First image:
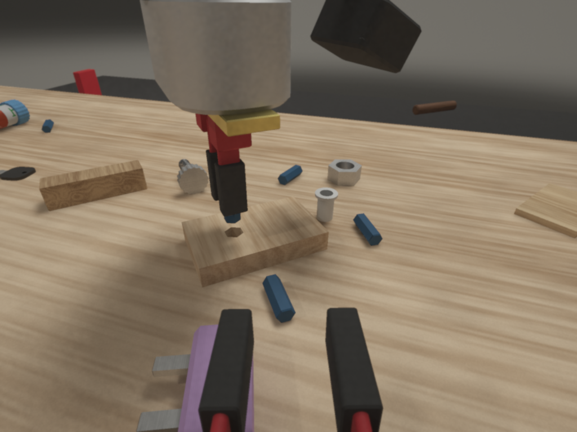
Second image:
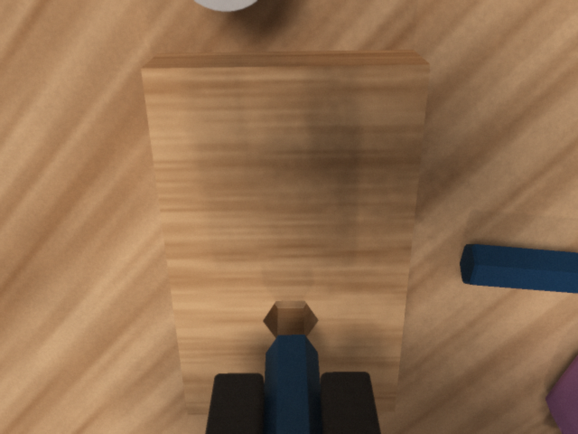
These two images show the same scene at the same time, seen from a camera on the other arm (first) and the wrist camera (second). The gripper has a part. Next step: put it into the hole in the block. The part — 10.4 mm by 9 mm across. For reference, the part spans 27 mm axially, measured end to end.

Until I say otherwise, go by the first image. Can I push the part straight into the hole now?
Yes. It's lined up and straight, so push it straight in.
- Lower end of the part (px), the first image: (232, 219)
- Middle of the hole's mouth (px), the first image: (233, 232)
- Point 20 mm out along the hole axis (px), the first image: (231, 204)
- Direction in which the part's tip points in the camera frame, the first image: [-0.01, 0.84, 0.54]
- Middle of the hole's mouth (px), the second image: (290, 320)
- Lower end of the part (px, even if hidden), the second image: (291, 350)
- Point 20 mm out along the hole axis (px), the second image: (291, 388)
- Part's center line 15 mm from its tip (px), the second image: (292, 407)
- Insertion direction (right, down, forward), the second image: [0.00, -0.45, 0.89]
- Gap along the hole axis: 9.4 mm
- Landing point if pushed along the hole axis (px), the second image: (291, 321)
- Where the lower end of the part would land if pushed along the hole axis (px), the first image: (233, 232)
